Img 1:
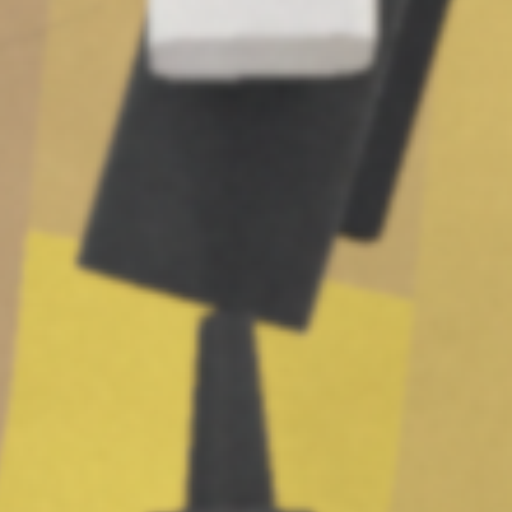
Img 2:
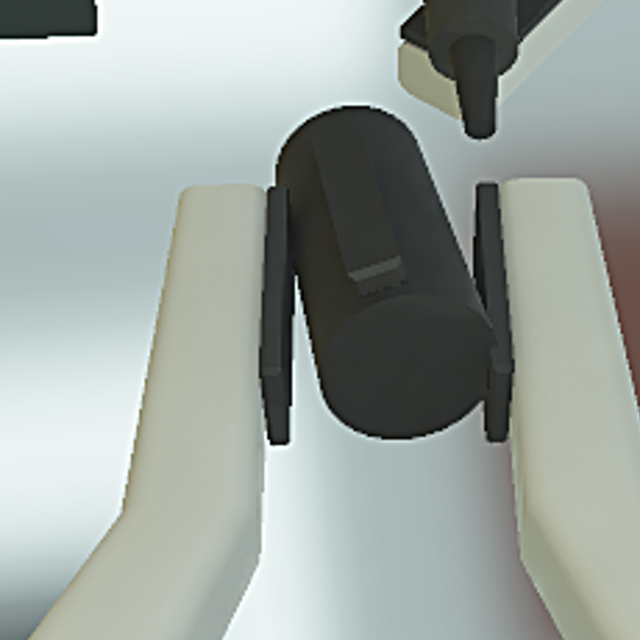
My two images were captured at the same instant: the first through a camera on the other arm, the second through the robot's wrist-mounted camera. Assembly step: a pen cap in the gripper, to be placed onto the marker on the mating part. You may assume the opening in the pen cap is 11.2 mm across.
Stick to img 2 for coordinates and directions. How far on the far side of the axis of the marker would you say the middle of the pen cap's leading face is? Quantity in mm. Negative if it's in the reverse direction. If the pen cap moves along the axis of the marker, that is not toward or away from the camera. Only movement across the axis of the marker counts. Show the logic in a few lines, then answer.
Img 2: leading end at (348, 169), marker at (480, 129)
Img 1: leading end at (190, 301), marker at (226, 315)
Let g be the gap along the axis, d the offset away from img 2's camera, and s the offset to the right in img 2
s ≈ -12.8 mm
In img 2 it looks 2.8 mm out along the axis: 0.74 g + 0.67 d + 0.04 s = 2.8
In img 1 it looks -2.1 mm across the axis (right is positive): -1.0 d + 0.03 s = -2.1
Solving: g = 2.9 mm, d = 1.7 mm
=> 1.7
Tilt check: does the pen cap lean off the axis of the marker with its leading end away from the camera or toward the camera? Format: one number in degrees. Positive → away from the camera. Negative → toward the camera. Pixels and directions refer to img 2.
18
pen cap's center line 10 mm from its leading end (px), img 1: (238, 135)
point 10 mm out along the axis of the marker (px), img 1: (222, 130)
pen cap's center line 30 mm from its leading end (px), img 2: (408, 366)
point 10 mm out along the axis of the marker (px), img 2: (487, 210)
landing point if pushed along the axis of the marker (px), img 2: (348, 146)
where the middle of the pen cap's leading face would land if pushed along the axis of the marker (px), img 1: (191, 350)
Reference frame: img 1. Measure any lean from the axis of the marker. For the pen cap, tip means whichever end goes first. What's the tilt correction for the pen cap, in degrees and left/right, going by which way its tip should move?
18° right
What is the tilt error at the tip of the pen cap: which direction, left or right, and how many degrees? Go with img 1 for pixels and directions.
Left, 18°
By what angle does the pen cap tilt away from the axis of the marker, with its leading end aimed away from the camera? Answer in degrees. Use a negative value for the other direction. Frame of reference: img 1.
10
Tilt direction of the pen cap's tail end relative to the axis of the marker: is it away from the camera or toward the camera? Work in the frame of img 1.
toward
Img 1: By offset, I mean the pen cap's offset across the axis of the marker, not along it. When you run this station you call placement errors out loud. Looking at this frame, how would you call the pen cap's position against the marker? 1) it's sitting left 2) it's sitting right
1
